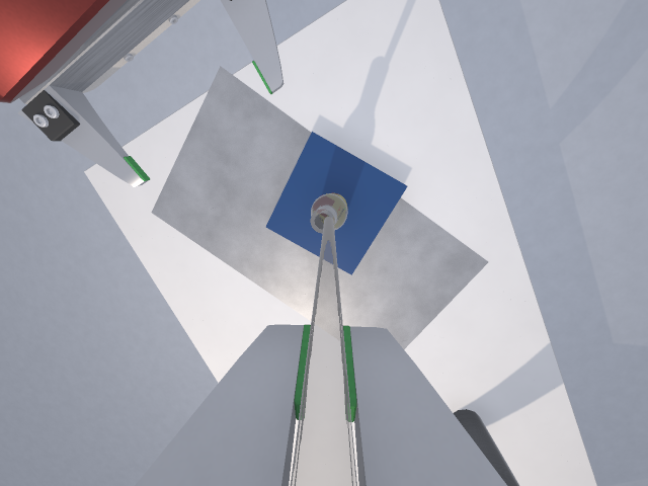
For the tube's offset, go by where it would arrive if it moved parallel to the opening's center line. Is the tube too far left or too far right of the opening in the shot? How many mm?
Right, 4.7 mm
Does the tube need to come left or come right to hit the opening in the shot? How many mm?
Left, 4.7 mm
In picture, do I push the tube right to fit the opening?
No
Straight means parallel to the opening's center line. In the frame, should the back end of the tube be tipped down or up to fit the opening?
up
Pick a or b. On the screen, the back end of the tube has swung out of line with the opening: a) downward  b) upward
a
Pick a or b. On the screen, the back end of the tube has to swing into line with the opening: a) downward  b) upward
b
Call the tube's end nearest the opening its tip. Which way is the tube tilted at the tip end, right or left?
Left
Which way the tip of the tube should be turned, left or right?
It should be turned to the right.
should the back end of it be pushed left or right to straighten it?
left
